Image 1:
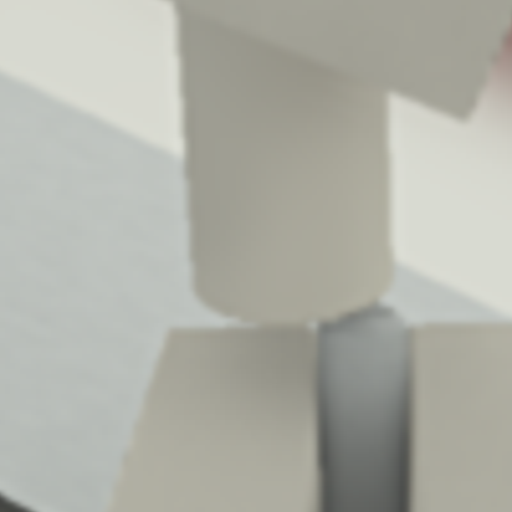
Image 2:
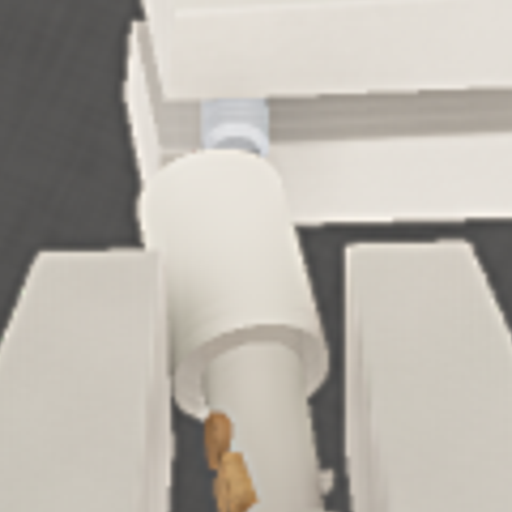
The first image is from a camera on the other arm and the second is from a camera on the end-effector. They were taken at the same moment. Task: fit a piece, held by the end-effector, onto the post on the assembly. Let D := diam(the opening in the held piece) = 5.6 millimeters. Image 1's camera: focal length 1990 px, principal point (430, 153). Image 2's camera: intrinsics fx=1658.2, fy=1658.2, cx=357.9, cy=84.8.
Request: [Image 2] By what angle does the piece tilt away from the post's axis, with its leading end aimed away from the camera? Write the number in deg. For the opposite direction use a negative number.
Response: -2
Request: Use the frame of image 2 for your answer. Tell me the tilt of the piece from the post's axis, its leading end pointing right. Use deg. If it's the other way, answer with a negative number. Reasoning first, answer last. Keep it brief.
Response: Leading end at (210, 197)
20 mm back along its center line: (257, 403)
If it were straight, that would be at (208, 400)
The difference has a component of 49.4 px right
At about 14.23 px/mm, that's 49.4 / 14.23 = 3.5 mm
Its tail end leans asin(3.5 / 20) = 10° that way, so its leading end points left
Final answer: -10
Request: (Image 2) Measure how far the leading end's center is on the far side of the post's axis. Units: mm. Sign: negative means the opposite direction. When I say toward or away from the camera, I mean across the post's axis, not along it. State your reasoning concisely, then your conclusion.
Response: Image 2: leading end at (210, 197), post at (236, 153)
Image 1: leading end at (293, 286), post at (362, 311)
Let g be the gap along the axis, d the offset away from image 2's camera, and s the offset to the right in image 2
s ≈ -2.0 mm
In image 2 it looks 3.4 mm out along the axis: 0.69 g + 0.72 d + 0.01 s = 3.4
In image 1 it looks 1.5 mm out along the axis: 0.97 g - 0.02 d - 0.23 s = 1.5
Solving: g = 1.1 mm, d = 3.7 mm
Final answer: 3.7
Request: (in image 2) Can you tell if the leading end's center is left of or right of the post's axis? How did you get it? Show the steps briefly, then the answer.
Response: Leading end at (210, 197), post at (236, 153)
Gap along the axis ≈ 1.1 mm
Pushed straight on, it lands at (210, 187)
Its miss has a component of 25.8 px left
Scale that way ≈ 12.71 px/mm
Offset = 25.8 / 12.71 = 2.0 mm
Final answer: Left
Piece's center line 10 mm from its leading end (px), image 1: (286, 120)
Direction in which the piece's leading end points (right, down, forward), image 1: [0.02, 0.95, 0.32]
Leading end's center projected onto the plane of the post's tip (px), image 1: (293, 305)
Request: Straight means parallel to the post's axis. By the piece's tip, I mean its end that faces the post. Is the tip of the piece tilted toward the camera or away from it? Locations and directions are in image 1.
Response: away
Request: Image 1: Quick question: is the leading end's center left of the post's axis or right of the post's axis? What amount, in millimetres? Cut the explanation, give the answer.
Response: 3.9 mm left
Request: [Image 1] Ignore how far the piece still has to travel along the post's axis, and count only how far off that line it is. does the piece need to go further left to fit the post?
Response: no
